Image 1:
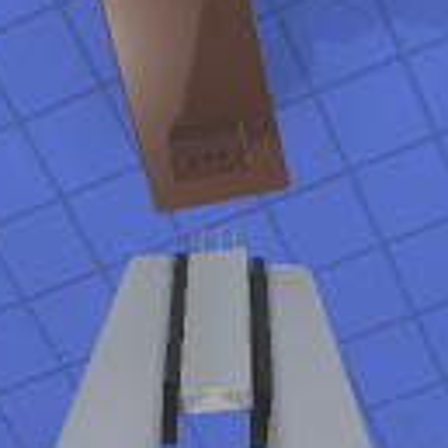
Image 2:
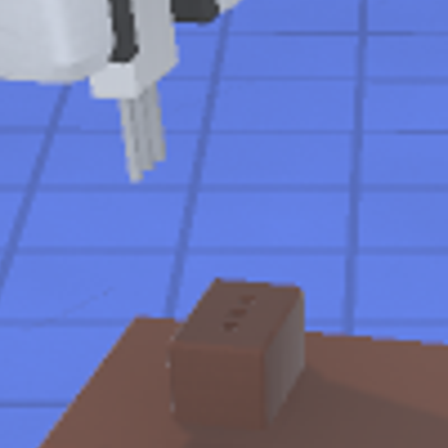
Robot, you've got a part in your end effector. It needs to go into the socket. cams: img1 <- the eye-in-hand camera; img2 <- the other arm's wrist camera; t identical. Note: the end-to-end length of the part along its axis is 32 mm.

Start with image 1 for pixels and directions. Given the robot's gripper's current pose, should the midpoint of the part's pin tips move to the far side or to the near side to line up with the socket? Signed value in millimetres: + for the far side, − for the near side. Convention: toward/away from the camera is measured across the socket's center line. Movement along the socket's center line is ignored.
-6
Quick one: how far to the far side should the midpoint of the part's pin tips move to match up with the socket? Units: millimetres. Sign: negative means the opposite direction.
-6
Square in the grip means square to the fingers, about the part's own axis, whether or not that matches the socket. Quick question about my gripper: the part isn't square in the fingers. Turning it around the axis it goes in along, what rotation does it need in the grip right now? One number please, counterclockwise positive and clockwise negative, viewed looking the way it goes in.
-13°
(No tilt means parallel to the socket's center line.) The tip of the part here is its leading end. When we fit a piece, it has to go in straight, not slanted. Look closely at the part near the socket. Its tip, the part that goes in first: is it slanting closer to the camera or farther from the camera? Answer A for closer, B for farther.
A
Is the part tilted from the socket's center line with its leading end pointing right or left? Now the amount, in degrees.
right, 2 degrees
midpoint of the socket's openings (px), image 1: (207, 158)
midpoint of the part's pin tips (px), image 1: (219, 229)
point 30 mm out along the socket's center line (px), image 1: (207, 267)
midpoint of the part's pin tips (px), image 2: (148, 169)
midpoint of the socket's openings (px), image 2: (237, 312)
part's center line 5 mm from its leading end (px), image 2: (139, 105)
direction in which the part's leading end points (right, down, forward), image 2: [0.07, 0.90, 0.43]
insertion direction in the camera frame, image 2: [-0.02, 0.87, 0.49]
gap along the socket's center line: 12 mm
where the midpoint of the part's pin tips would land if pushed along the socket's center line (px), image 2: (156, 308)
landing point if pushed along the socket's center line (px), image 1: (218, 191)
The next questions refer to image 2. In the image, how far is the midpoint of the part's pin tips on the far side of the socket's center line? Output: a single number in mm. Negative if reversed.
+1
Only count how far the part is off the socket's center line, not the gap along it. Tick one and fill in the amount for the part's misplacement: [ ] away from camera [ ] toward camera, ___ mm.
Away from camera, 1 mm
